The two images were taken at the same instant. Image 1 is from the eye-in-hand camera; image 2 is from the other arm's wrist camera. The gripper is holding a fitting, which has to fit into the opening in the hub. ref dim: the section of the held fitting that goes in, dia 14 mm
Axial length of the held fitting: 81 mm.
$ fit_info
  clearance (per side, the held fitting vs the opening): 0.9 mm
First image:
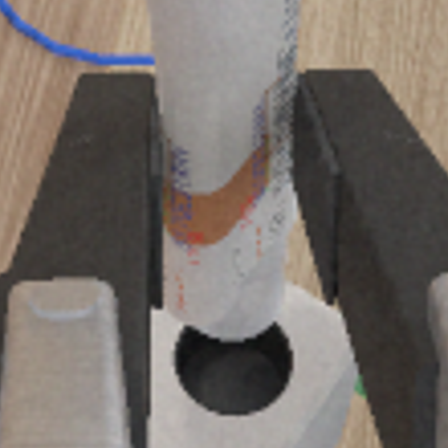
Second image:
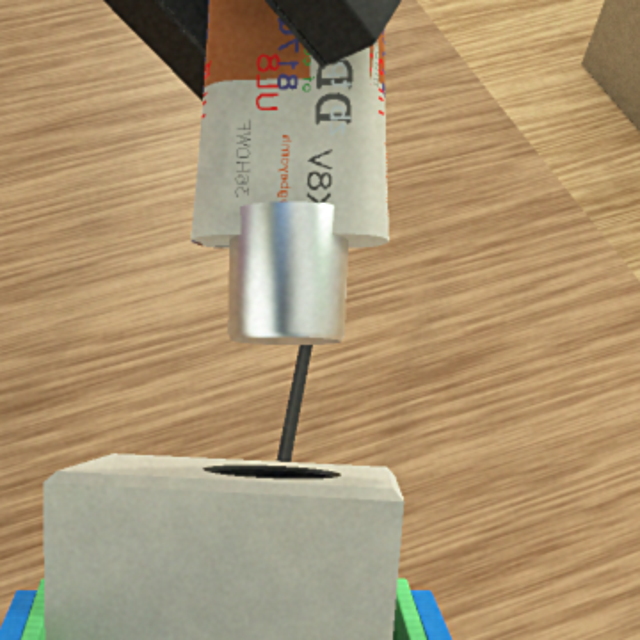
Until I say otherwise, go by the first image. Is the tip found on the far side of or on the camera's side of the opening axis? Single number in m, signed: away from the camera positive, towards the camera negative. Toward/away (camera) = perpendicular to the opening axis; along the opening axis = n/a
0.002
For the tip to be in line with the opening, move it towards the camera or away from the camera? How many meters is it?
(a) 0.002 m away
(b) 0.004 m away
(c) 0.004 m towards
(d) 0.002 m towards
d
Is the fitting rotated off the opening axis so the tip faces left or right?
Right
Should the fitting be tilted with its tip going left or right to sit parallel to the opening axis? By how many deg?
3 degrees left
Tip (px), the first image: (231, 293)
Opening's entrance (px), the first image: (233, 358)
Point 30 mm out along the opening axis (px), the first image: (244, 247)
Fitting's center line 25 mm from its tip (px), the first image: (230, 188)
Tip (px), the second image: (285, 341)
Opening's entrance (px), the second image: (271, 471)
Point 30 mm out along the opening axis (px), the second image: (285, 207)
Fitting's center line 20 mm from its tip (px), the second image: (291, 161)
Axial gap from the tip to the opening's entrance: 0.015 m
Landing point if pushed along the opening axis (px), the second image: (279, 470)
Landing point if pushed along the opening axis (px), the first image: (226, 347)
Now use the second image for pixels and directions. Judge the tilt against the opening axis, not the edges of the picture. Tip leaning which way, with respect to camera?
Toward the camera.
